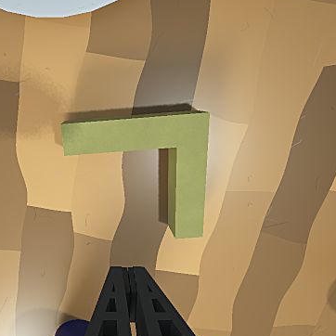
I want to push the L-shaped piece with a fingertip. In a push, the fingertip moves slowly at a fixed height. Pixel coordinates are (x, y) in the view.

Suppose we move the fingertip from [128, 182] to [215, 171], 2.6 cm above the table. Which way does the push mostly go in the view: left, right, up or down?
right

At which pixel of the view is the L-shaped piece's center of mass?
[155, 156]

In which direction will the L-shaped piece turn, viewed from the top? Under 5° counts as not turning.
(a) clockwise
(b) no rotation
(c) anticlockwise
c
